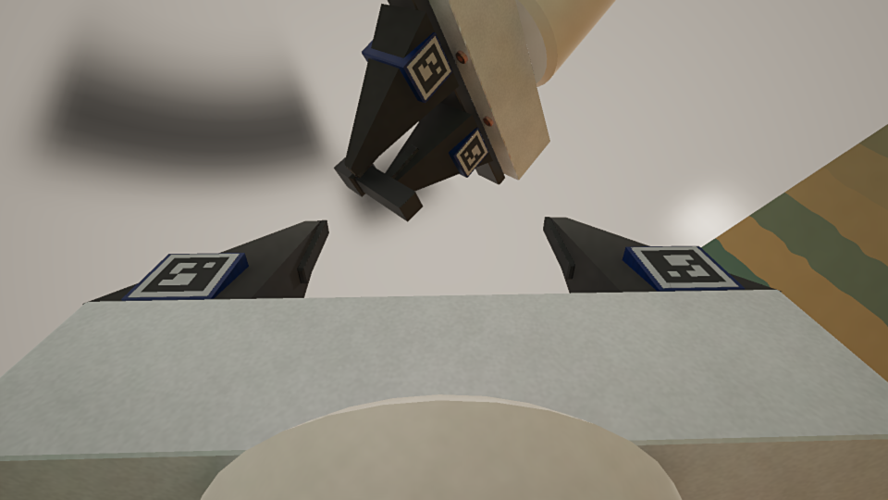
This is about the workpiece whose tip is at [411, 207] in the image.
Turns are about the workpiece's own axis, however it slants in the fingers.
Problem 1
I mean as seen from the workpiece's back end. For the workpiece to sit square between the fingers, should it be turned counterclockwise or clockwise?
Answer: Clockwise
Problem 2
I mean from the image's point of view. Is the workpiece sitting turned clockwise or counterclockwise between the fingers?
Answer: Clockwise
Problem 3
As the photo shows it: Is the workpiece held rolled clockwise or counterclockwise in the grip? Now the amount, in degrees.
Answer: 8° clockwise
